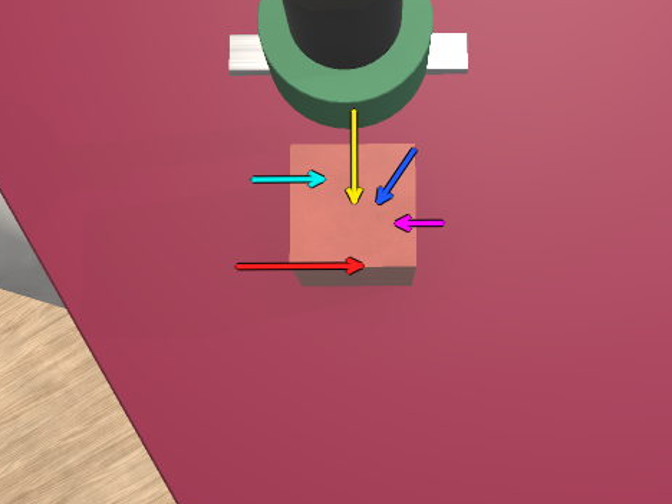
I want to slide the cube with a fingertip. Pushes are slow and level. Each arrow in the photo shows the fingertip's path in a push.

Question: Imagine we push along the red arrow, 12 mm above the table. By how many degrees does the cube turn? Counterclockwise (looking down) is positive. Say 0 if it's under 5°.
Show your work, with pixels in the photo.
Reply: The push goes from (238, 266) to (360, 265).
In the photo, it goes mostly right.
The center of mass is at (355, 219). Projected to the push's height, it's at (356, 227).
The push's line passes below the center of mass.
Pushing right, below the center of mass, turns it counterclockwise.
Answer: 47
